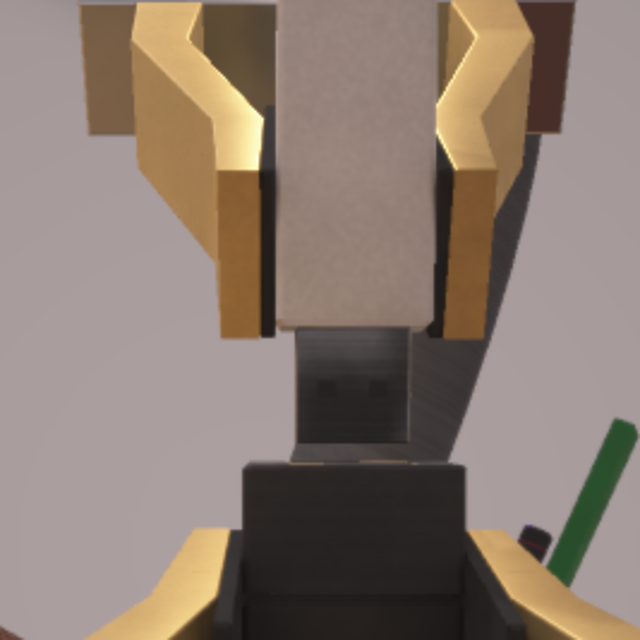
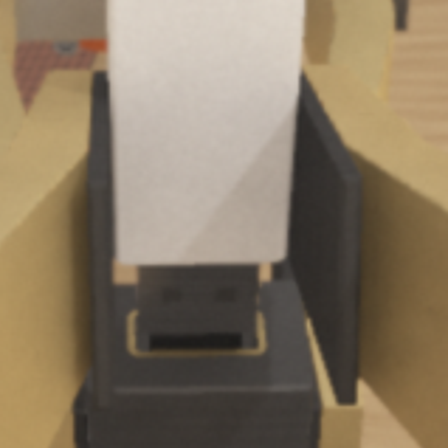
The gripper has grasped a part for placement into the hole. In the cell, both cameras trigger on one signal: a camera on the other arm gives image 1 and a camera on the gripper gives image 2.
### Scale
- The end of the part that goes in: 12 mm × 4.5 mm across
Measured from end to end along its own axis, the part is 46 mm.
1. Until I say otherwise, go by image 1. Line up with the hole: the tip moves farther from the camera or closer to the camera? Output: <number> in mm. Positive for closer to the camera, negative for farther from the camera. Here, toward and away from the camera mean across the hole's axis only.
0.0
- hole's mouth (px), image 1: [351, 463]
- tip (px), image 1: [351, 443]
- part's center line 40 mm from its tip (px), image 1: [354, 53]
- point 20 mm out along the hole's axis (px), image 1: [352, 271]
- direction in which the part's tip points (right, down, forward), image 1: [0.00, 1.00, 0.09]
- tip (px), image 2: [196, 318]
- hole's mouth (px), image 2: [195, 332]
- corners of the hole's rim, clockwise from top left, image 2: [133, 315], [255, 313], [259, 350], [135, 352]
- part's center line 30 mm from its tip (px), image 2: [200, 83]
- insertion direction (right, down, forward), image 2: [0.04, 0.78, 0.62]
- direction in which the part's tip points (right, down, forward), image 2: [0.04, 0.78, 0.62]
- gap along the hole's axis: 2.1 mm
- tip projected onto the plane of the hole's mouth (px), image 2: [195, 332]
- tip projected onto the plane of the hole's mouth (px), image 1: [351, 463]

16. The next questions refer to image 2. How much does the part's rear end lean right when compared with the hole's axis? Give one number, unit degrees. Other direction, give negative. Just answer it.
0.0
